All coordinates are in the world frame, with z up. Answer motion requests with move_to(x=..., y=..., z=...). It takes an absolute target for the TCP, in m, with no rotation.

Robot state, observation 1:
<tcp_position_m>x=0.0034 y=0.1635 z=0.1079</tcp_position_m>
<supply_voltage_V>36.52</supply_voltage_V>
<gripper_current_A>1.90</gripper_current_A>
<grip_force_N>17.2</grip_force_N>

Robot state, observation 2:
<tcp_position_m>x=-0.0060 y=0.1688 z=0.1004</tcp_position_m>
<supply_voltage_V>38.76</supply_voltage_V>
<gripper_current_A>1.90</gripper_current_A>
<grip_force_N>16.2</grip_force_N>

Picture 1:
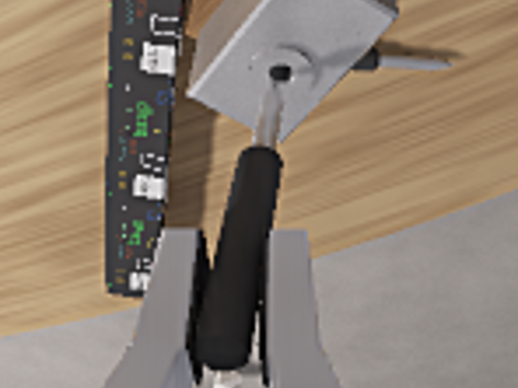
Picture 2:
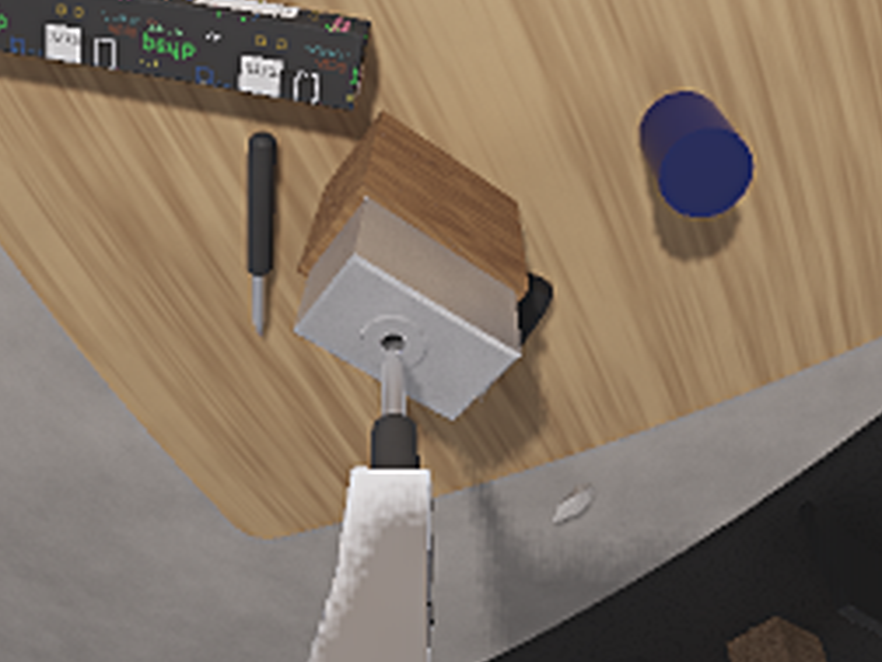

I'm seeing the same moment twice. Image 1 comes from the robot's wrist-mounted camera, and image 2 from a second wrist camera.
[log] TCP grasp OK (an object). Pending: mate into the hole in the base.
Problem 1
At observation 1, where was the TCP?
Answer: x=0.0034 y=0.1635 z=0.1079
